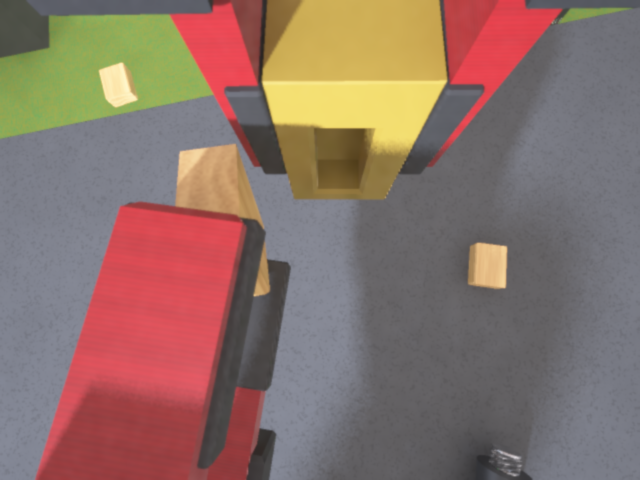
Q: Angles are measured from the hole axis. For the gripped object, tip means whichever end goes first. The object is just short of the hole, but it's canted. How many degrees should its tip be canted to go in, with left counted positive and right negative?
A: -8°

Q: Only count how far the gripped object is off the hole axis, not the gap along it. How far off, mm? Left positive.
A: 25.0 mm

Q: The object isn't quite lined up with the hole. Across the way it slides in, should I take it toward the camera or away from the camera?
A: toward

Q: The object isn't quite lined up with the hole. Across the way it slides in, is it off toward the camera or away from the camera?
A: away

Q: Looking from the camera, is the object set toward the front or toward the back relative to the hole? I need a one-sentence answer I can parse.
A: It is set toward the back.

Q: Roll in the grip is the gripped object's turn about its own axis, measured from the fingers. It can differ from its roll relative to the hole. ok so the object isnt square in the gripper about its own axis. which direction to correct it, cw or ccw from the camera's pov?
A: ccw

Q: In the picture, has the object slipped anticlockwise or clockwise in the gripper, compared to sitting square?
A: clockwise

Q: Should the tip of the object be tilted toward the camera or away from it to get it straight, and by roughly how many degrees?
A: Toward the camera, 19°
